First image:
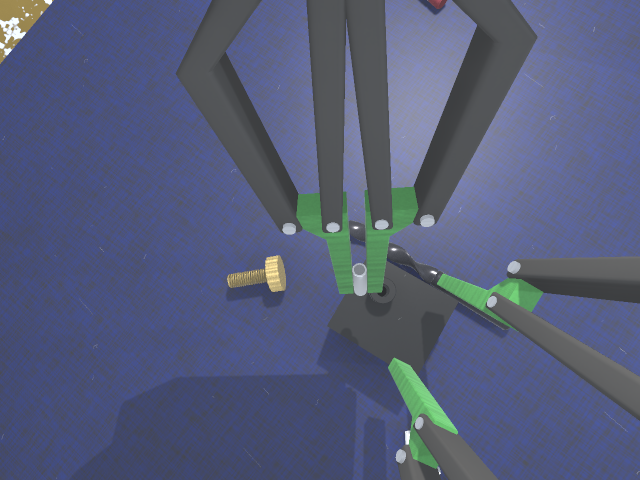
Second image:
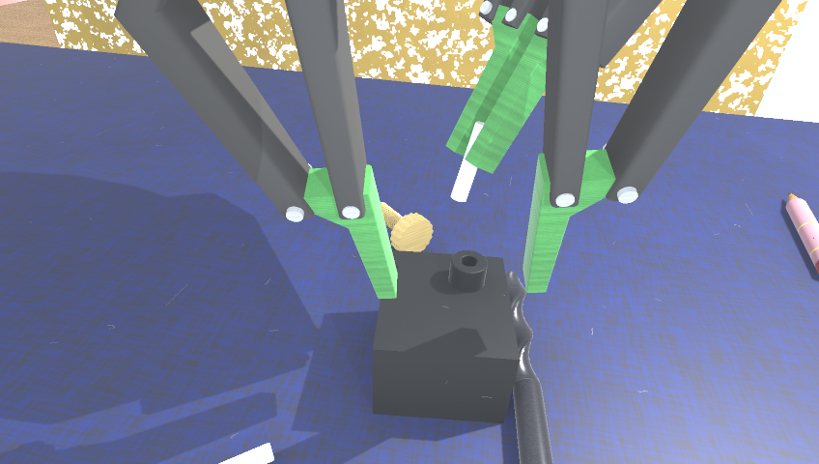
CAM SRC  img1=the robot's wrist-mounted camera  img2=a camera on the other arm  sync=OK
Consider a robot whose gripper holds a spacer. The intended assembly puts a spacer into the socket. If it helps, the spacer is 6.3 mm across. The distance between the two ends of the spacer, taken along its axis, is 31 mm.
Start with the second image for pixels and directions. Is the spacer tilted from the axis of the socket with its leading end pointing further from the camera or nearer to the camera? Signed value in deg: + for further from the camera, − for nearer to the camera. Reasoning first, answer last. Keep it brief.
If it were straight, the spacer would be seen about 60° from end-on
It's seen about 69° from end-on
Its rear end leans 69 - 60 = 9° further from the camera, so its leading end points nearer to the camera
Answer: -9

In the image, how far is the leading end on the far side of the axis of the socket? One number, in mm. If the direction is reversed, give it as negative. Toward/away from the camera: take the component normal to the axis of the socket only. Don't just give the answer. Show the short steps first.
Leading end at [458, 198], socket at [469, 260]
Gap along the axis ≈ 22.4 mm
Pushed straight in, it lands at [453, 244]
Its miss has a component of 14.3 px further from the camera
Scale that way ≈ 1.44 px/mm
Offset = 14.3 / 1.44 = 9.9 mm
Answer: +9.9
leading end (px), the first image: [360, 289]
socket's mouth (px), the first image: [382, 290]
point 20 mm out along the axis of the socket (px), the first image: [385, 289]
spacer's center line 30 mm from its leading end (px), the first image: [359, 270]
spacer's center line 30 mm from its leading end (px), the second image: [483, 126]
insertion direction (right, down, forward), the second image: [-0.04, 0.82, 0.57]
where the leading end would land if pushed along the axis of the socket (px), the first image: [360, 290]

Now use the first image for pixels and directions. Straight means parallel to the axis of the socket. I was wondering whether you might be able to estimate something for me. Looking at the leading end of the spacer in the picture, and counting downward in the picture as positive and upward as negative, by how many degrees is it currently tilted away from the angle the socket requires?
+15°

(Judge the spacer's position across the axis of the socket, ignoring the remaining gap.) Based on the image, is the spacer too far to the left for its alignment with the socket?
Yes

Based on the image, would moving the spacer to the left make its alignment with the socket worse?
Yes
